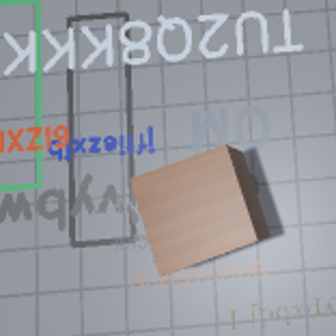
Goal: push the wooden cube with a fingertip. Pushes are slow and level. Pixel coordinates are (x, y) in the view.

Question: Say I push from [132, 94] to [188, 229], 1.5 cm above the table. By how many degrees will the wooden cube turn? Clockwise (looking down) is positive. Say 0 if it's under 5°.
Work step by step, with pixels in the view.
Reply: In the view, it goes mostly down.
The center of mass is at [204, 209].
The push's line passes left of the center of mass.
Pushing down, left of the center of mass, turns it counterclockwise.
Answer: -67
